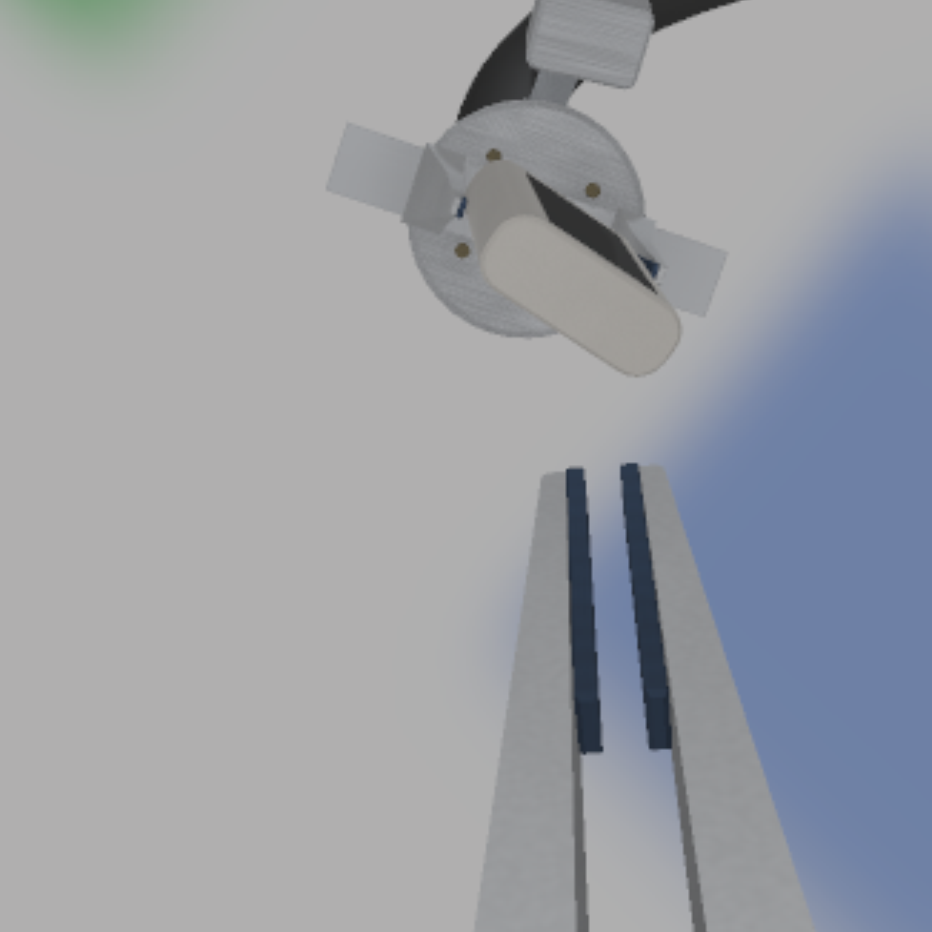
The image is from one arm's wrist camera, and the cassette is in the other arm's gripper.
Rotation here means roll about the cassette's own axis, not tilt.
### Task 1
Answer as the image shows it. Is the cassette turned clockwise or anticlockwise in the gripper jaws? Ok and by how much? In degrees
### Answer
clockwise, 16.1°

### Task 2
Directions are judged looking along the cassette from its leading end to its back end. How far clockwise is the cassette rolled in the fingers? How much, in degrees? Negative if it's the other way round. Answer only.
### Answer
16.1

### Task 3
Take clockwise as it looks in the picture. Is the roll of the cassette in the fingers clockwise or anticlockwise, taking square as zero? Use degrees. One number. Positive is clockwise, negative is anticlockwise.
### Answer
16.1

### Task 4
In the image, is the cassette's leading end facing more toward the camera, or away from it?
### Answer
toward

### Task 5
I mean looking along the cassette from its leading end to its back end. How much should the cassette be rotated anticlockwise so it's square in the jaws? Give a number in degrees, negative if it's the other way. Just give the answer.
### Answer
16.1
